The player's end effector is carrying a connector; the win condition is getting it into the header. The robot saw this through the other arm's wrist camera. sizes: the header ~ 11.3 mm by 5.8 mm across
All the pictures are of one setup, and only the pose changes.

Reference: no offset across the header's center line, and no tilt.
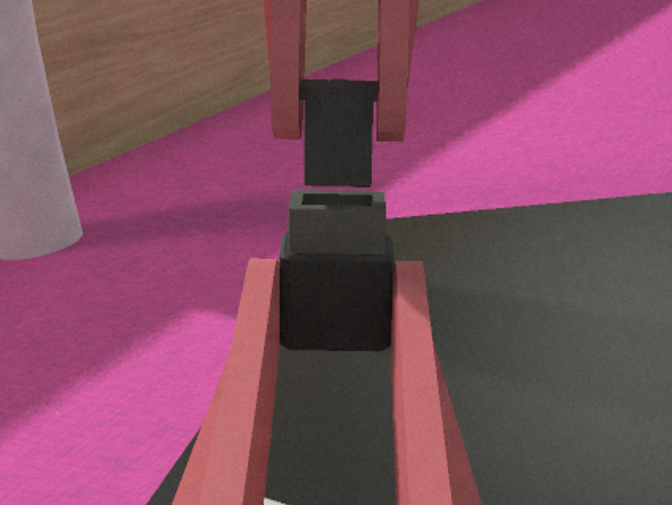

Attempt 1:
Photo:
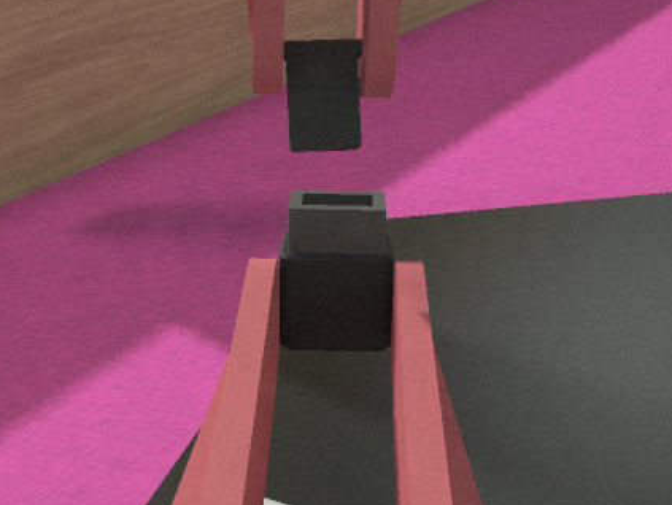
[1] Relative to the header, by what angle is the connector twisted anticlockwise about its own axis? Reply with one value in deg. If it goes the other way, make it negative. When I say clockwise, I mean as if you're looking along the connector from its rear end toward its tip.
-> 4.1
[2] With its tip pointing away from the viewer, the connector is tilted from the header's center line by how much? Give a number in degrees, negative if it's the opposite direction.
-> -20.4
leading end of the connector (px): [325, 150]

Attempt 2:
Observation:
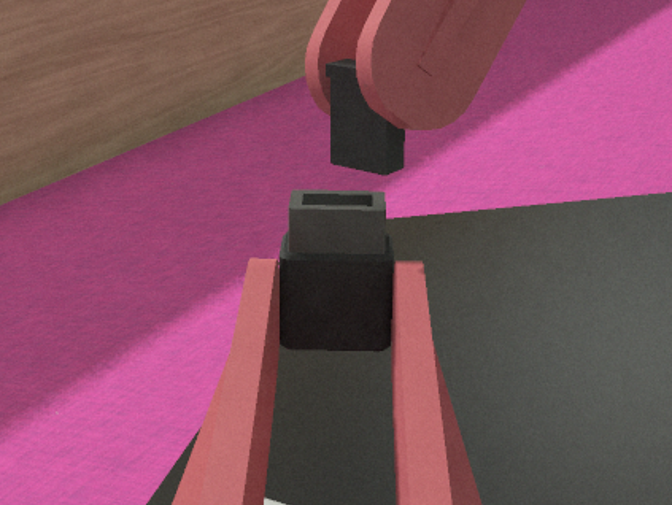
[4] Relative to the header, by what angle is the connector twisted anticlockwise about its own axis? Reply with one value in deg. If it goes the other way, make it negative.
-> -35.7
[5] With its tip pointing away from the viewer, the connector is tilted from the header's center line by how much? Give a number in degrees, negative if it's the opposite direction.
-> 0.0
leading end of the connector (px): [367, 166]

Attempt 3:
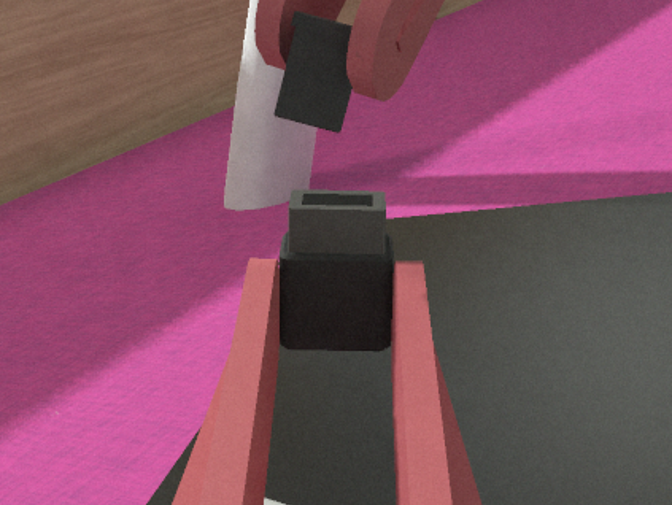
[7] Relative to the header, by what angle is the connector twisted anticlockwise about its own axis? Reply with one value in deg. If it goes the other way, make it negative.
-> 0.6
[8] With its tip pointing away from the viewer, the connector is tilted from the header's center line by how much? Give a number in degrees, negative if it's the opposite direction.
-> -5.9
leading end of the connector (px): [307, 122]

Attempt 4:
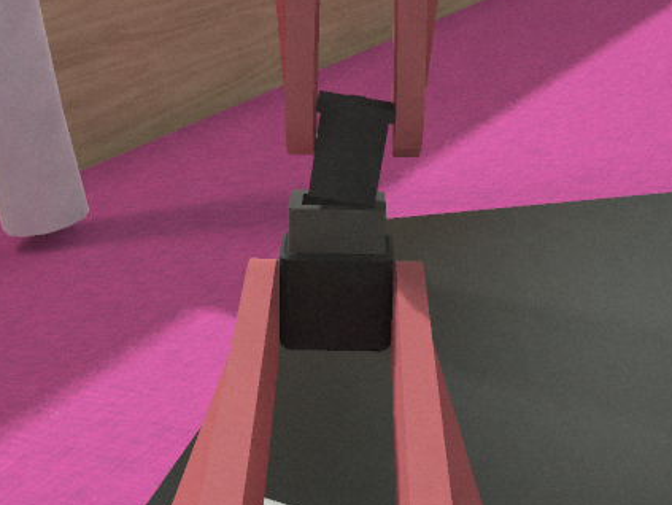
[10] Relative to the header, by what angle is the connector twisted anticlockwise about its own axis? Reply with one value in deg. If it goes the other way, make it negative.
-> -1.6
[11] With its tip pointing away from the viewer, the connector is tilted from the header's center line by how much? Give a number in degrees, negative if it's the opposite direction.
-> 1.4
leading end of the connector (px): [341, 197]

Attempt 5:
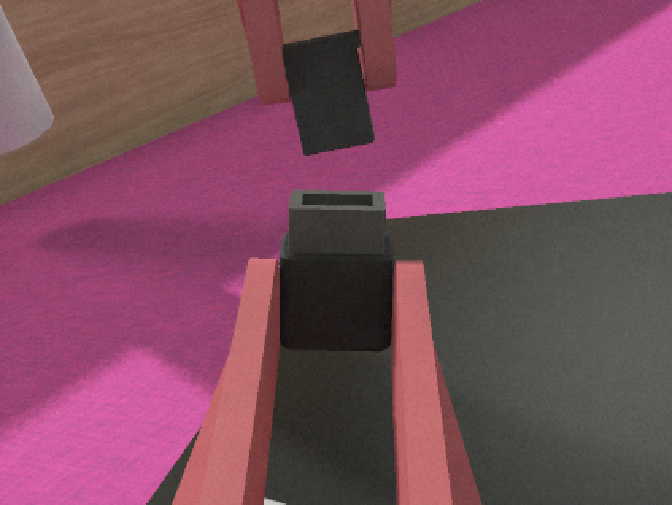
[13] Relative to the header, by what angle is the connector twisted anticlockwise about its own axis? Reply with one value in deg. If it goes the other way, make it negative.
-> -0.5
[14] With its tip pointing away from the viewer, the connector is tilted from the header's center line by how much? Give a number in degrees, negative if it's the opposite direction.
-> -4.6
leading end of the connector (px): [340, 146]

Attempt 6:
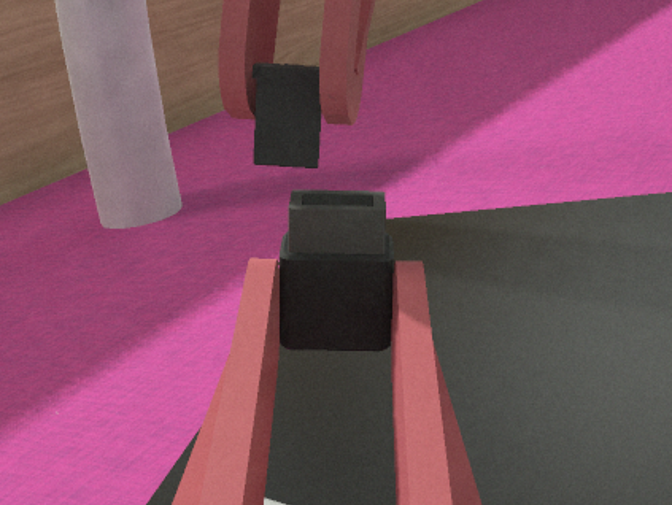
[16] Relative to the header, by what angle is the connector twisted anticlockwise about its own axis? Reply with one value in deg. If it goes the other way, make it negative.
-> 1.6
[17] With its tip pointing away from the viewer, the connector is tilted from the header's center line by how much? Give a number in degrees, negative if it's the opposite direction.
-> -5.5
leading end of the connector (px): [286, 164]

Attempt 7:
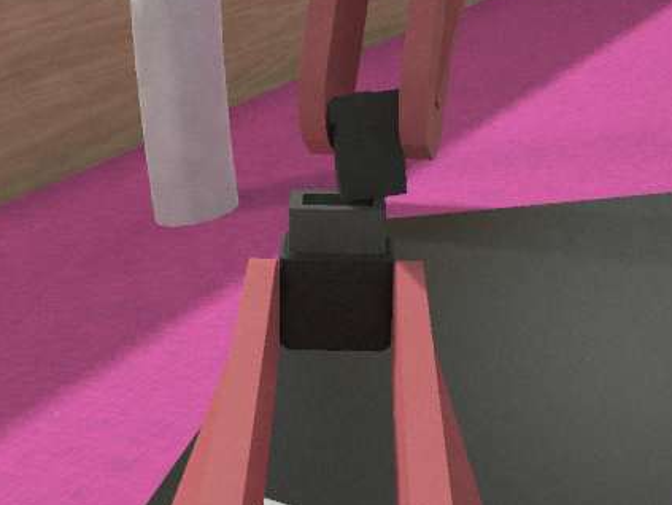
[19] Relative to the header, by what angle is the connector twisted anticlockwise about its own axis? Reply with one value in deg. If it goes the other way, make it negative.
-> 9.8
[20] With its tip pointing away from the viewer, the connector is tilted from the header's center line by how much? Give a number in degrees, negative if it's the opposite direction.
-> 8.3
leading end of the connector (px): [372, 192]
